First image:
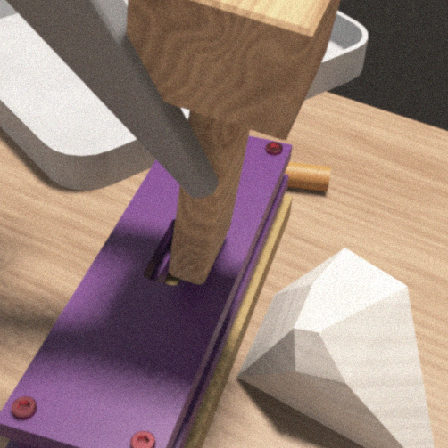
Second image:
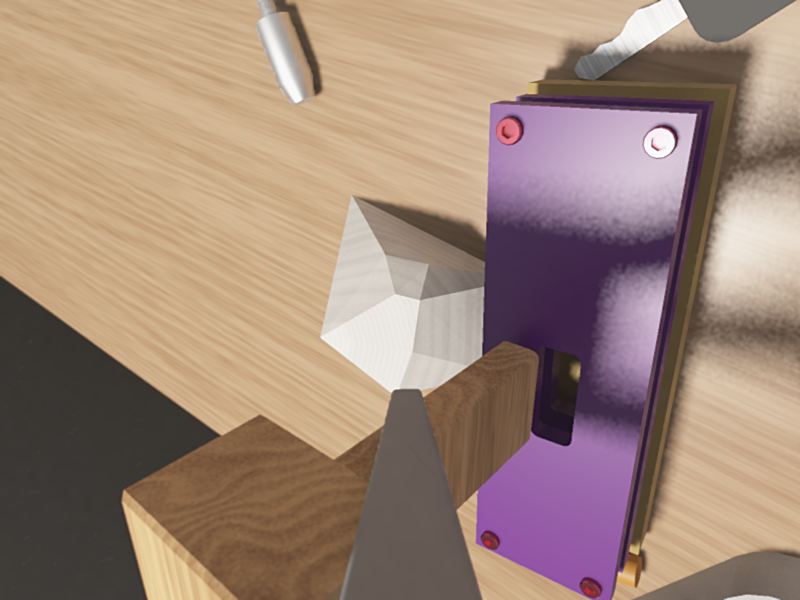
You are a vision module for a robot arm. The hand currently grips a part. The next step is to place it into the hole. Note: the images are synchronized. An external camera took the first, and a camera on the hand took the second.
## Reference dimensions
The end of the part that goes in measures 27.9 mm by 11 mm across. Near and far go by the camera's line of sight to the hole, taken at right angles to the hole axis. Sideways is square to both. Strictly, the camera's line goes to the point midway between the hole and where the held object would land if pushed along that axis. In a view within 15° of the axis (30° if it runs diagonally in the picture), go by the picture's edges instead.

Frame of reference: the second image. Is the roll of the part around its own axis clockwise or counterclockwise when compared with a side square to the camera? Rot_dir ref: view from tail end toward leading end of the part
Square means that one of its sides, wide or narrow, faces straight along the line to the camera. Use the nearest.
Counterclockwise

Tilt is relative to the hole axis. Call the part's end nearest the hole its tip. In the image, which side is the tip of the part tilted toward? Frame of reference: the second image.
Right

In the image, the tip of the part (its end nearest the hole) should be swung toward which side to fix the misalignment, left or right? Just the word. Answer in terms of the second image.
left
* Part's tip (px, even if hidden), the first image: (200, 249)
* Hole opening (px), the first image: (175, 250)
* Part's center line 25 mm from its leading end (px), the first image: (210, 190)
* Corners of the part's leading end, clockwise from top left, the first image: (200, 217), (227, 226), (199, 284), (171, 274)
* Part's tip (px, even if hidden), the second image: (517, 390)
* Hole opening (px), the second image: (554, 397)
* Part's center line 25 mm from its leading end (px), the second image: (462, 436)
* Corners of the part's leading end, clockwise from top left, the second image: (506, 342), (537, 353), (528, 437), (499, 424)
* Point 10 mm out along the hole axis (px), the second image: (539, 417)
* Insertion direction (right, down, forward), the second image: [0.56, -0.37, 0.74]
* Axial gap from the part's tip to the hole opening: 4.3 mm
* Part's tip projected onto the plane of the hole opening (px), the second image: (524, 383)
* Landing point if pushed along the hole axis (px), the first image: (200, 260)
